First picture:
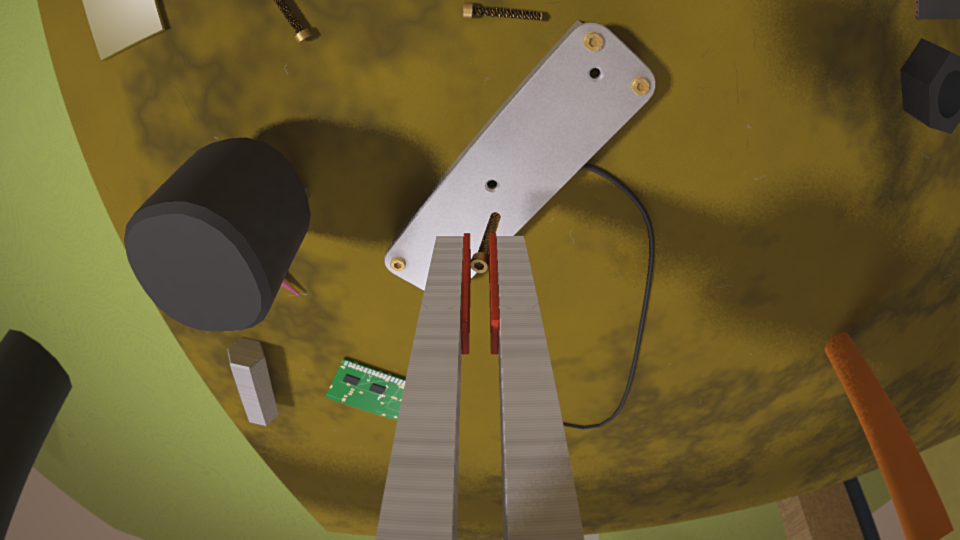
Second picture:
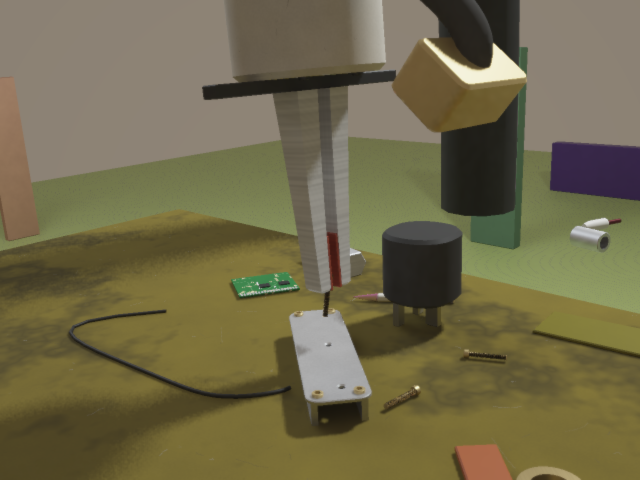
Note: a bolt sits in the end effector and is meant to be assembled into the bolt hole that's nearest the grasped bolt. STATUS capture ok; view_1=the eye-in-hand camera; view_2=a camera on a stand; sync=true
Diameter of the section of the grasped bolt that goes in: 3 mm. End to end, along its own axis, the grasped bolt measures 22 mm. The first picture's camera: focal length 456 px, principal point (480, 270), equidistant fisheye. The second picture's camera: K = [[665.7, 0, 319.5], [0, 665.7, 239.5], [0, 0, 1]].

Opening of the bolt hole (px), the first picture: (492, 185)
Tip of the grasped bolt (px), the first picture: (495, 216)
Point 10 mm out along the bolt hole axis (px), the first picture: (493, 202)
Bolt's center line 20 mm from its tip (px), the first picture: (480, 261)
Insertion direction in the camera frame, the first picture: [0.00, -0.64, 0.77]
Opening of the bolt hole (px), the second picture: (328, 344)
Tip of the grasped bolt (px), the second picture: (325, 316)
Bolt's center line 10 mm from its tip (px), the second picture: (326, 297)
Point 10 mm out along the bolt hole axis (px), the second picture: (327, 326)
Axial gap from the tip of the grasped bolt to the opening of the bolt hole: 15.4 mm
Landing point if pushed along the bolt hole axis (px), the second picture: (326, 344)
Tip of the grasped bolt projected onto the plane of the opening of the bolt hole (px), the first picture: (494, 188)

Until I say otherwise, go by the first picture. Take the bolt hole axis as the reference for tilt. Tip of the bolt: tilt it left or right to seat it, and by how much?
Left by 12°

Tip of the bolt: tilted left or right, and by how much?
Right by 12°

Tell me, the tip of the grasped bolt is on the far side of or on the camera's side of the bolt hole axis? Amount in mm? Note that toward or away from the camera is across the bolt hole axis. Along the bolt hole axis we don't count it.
Far side, 1.0 mm

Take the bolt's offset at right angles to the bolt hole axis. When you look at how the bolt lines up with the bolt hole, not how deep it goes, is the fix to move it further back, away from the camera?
No

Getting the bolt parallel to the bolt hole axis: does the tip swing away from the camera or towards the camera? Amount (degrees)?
0 degrees

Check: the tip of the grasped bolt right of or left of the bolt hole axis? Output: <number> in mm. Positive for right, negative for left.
0.6
